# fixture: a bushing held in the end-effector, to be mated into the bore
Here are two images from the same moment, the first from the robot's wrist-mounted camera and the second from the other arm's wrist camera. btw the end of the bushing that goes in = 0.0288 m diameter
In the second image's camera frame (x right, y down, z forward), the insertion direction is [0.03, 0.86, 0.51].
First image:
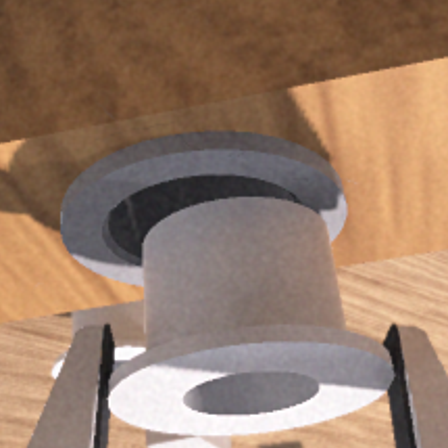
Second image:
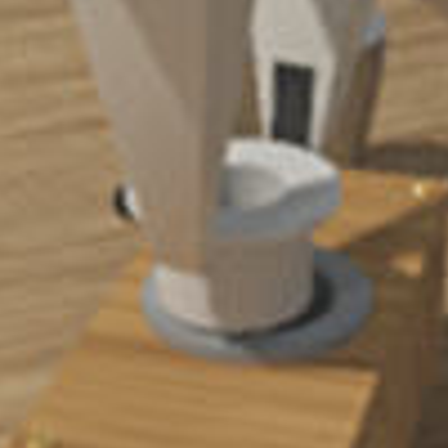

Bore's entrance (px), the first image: (204, 229)
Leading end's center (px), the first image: (235, 244)
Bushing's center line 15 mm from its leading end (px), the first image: (246, 342)
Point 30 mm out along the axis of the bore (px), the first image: (221, 442)
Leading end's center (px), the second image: (234, 290)
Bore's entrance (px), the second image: (256, 290)
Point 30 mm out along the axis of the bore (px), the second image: (257, 147)
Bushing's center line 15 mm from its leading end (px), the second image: (234, 220)
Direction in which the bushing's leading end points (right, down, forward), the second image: [0.03, 0.86, 0.51]
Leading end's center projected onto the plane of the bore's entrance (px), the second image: (234, 298)
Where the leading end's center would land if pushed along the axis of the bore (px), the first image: (234, 234)
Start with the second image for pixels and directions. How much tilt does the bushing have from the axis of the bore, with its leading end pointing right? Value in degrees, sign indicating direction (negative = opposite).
0
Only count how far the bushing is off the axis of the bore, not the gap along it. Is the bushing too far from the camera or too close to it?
Too close to the camera, by 3 mm.
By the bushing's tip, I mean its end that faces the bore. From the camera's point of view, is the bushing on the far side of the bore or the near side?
The near side
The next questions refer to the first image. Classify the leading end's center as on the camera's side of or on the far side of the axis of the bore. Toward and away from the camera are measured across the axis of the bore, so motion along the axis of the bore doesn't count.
Far side
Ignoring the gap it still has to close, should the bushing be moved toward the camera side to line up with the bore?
Yes
